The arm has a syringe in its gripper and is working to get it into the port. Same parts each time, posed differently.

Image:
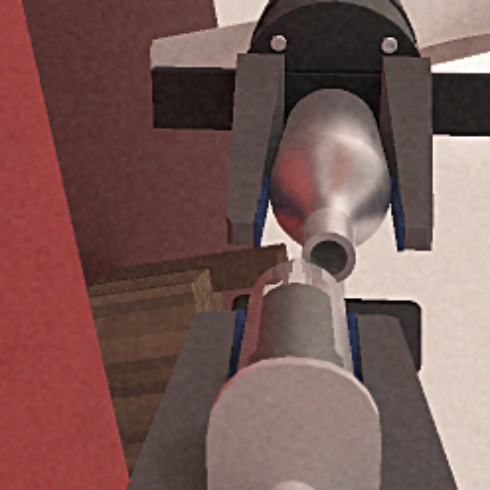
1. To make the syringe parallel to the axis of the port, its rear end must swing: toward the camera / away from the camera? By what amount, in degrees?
1° away
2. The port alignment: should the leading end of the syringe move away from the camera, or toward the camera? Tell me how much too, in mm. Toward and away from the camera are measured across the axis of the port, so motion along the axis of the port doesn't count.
0.3 mm toward
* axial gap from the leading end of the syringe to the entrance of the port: 6.2 mm

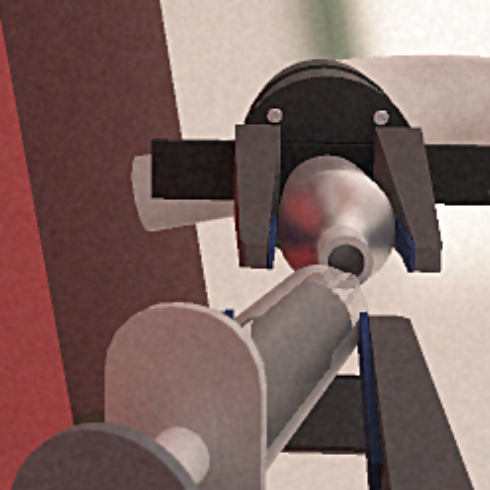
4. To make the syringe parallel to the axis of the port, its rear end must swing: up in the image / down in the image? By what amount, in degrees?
3° up
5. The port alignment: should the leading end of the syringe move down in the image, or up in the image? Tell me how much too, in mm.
2.1 mm up
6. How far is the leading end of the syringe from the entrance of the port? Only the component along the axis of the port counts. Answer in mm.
Hard to tell from nearly end-on: roughly 7 to 24 mm. A look from the side would settle it.

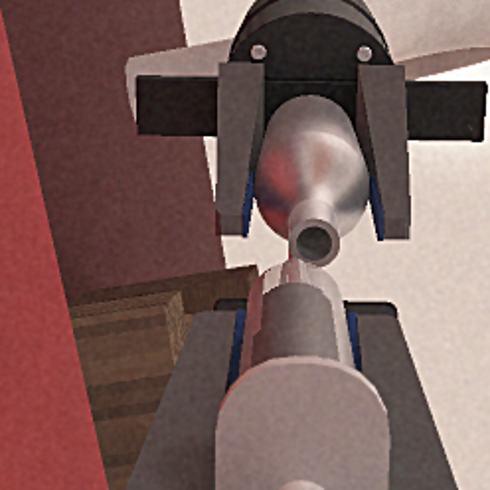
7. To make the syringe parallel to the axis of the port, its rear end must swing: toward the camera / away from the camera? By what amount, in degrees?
0°
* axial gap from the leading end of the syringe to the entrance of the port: 15.6 mm

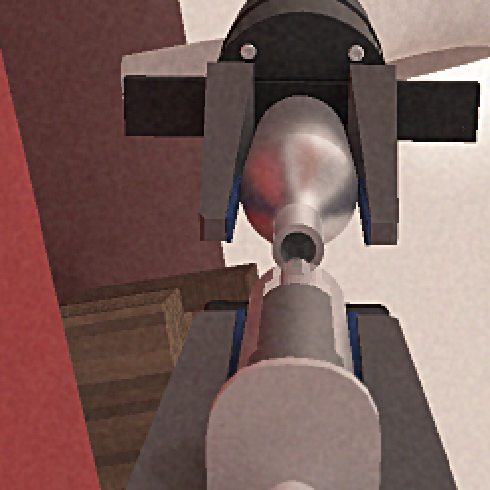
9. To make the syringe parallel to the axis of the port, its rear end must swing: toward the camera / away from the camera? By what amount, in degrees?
0°
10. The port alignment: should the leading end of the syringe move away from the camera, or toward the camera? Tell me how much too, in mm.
0.0 mm
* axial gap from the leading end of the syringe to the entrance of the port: 11.6 mm

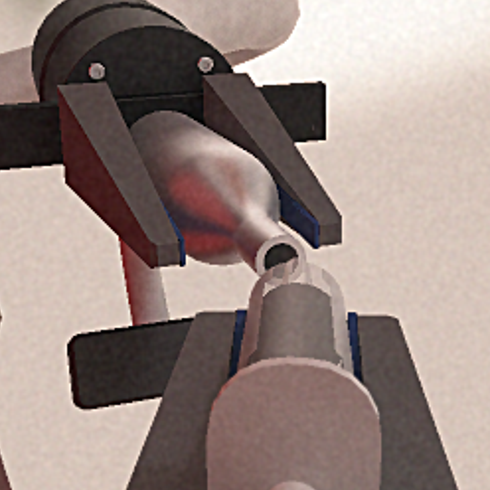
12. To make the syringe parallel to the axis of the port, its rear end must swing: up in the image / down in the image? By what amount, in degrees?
1° up
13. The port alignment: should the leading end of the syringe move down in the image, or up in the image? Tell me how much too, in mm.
1.9 mm down
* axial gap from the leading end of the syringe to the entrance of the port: 11.7 mm

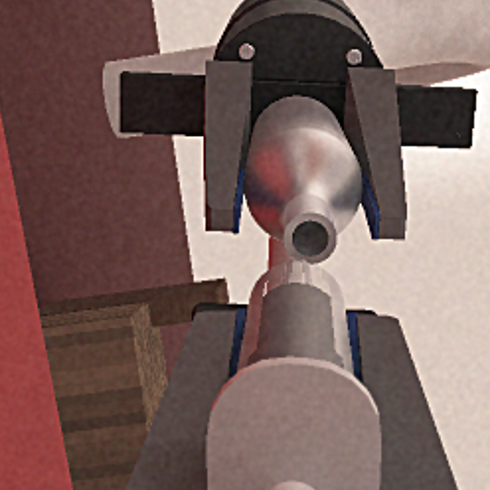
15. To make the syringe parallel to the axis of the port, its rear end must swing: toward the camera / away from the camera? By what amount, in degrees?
1° toward
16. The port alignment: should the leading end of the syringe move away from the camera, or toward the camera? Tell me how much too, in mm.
2.3 mm toward
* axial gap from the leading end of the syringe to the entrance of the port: 10.5 mm

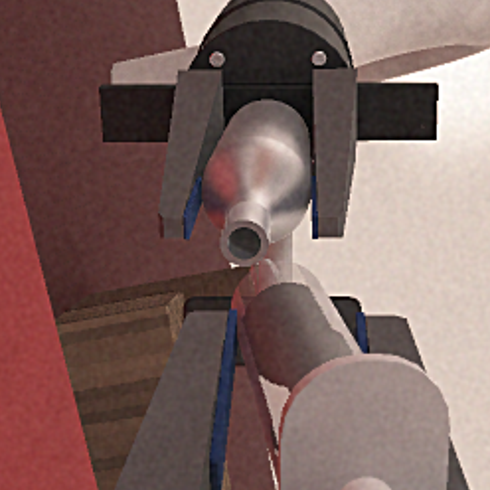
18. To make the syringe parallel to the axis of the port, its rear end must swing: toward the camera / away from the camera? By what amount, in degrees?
2° away
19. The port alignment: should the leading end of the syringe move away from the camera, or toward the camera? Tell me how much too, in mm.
3.9 mm away
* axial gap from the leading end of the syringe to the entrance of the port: 25.8 mm

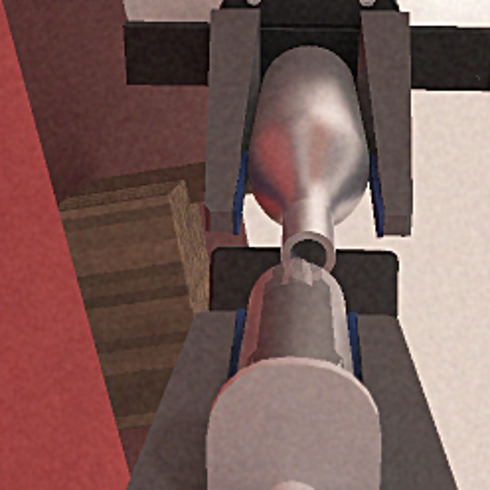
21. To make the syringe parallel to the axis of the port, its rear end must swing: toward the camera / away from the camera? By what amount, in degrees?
8° away
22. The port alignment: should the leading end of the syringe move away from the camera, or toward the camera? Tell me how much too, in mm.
0.0 mm
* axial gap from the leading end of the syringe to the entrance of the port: 5.4 mm
